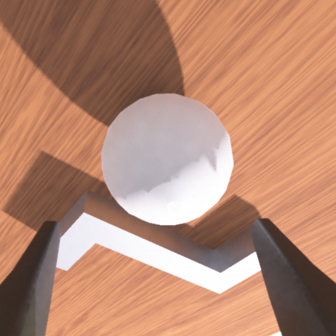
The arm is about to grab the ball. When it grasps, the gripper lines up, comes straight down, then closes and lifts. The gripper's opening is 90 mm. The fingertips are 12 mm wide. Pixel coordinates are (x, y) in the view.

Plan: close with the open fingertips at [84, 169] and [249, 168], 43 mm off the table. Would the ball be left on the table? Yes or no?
No
